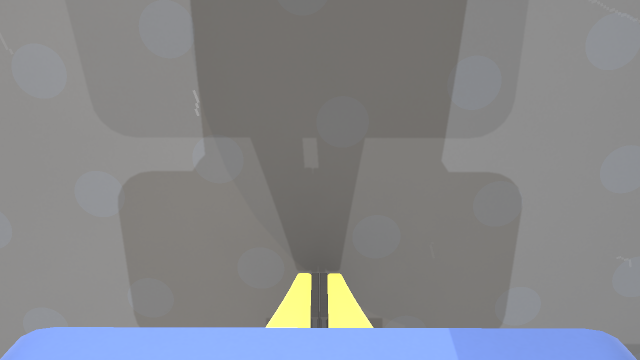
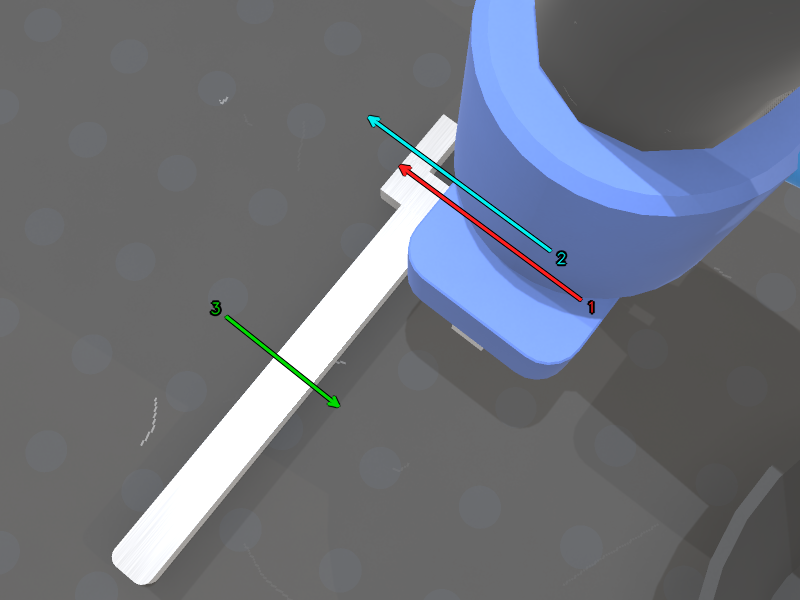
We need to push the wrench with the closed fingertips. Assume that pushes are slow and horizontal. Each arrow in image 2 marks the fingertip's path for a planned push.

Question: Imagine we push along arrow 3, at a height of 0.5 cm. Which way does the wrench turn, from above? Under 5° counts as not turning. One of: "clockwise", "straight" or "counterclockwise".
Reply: counterclockwise
